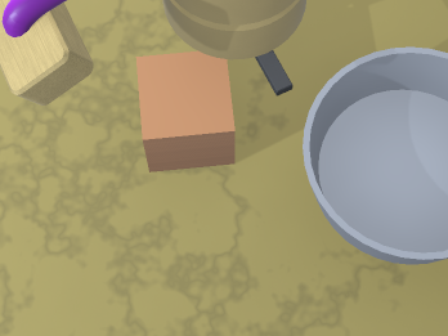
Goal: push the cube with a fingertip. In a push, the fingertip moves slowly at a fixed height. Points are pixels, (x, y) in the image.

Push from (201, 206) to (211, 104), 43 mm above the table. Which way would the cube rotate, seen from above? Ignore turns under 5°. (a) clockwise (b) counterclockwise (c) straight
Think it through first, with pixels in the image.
In the image, it goes mostly up.
The center of mass is at (186, 111). Projected to the push's height, it's at (185, 96).
The push's line passes right of the center of mass.
Pushing up, right of the center of mass, turns it counterclockwise.
Answer: b
